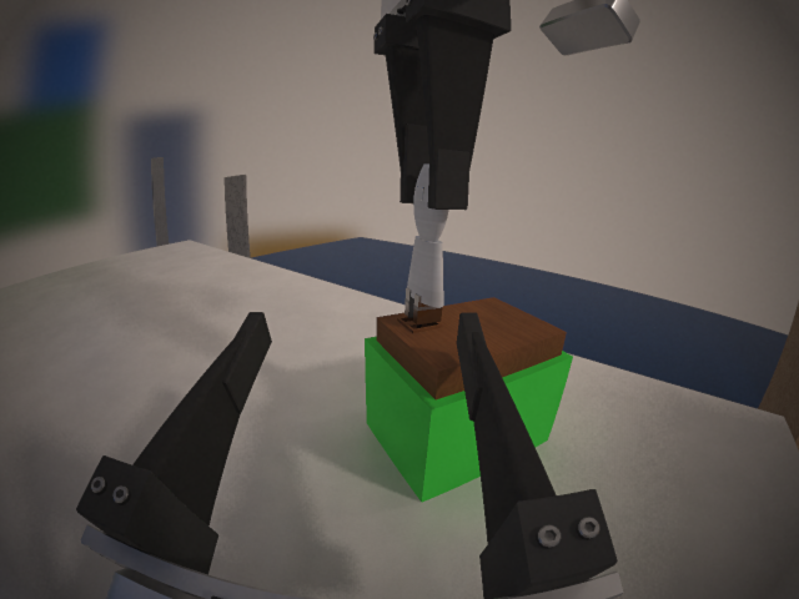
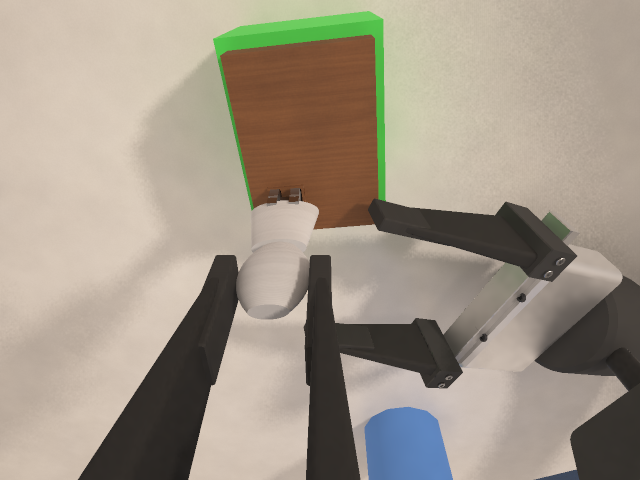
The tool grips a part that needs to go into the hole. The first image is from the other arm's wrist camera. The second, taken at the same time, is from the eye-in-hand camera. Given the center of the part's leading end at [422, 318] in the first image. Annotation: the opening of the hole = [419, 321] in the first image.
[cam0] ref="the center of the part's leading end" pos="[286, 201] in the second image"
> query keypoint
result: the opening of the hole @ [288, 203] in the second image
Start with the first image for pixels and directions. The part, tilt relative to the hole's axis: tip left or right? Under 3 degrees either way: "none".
none
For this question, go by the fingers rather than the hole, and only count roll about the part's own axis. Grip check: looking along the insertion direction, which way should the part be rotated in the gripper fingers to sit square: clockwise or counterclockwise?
Clockwise
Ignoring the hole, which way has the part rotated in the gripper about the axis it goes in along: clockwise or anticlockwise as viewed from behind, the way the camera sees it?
anticlockwise
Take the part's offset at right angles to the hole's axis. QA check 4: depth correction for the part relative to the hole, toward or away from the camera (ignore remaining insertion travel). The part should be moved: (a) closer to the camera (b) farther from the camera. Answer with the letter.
a
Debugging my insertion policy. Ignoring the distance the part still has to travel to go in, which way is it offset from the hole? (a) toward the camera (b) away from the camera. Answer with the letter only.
b
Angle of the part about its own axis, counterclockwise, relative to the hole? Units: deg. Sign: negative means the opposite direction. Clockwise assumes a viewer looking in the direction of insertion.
-2
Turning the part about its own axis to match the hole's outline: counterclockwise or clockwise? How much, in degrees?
2 degrees counterclockwise
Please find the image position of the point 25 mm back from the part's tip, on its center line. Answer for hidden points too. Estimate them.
[426, 268]
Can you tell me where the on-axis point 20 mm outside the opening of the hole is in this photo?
[421, 281]
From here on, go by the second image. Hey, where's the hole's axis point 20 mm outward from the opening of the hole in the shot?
[284, 226]
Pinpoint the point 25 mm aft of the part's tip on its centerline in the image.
[282, 229]
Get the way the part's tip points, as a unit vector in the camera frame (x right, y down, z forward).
[0.00, -0.53, 0.85]
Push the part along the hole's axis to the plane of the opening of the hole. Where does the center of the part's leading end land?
[286, 200]
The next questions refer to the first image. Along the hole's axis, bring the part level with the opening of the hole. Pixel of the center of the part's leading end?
[422, 320]
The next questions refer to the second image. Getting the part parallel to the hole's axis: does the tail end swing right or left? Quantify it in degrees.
0 degrees
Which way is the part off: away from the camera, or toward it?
toward
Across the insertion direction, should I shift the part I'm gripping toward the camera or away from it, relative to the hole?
I should shift it away from the camera.
